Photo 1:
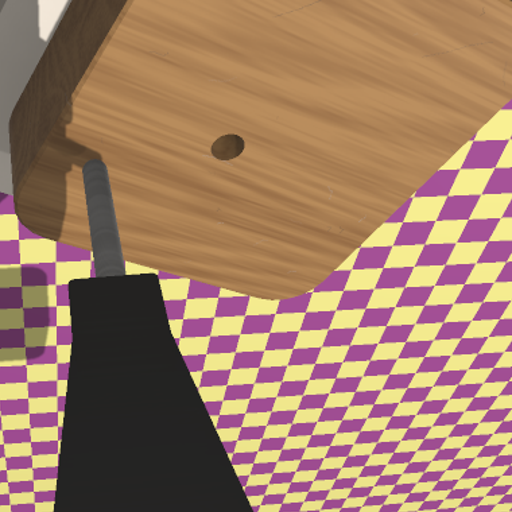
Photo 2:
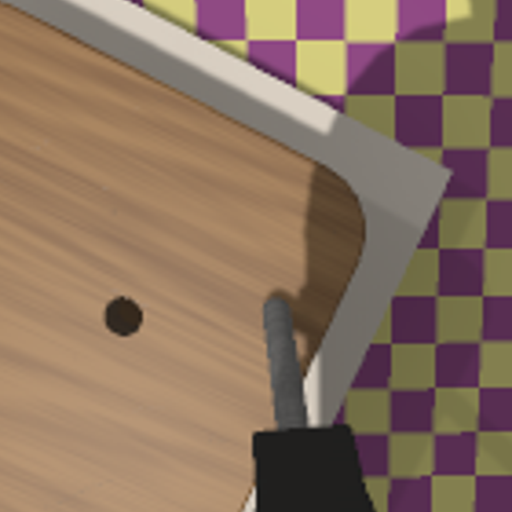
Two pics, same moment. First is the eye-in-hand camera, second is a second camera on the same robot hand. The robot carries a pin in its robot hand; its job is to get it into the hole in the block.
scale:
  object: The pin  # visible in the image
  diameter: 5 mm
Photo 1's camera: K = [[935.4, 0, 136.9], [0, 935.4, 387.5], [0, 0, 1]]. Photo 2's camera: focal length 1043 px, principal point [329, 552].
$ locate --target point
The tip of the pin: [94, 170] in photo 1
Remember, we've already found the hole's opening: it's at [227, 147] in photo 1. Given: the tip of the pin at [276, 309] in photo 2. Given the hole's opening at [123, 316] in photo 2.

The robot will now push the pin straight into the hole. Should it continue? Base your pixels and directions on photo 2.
No. Swing the pin's rear end 2° left and 19° up in the image, pivoting on its tip. Move the pin 27.7 mm left and 1.4 mm down in the image. Then push it straight in.
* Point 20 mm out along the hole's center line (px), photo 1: [245, 218]
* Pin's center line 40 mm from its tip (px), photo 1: [110, 270]
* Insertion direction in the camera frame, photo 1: [-0.12, -0.83, 0.54]
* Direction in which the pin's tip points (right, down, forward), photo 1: [-0.10, -0.60, 0.79]
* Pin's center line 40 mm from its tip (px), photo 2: [292, 421]
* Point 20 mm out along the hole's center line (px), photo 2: [108, 327]
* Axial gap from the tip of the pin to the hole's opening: 3.8 mm
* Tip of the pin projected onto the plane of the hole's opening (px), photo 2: [275, 308]
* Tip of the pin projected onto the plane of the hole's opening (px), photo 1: [93, 157]
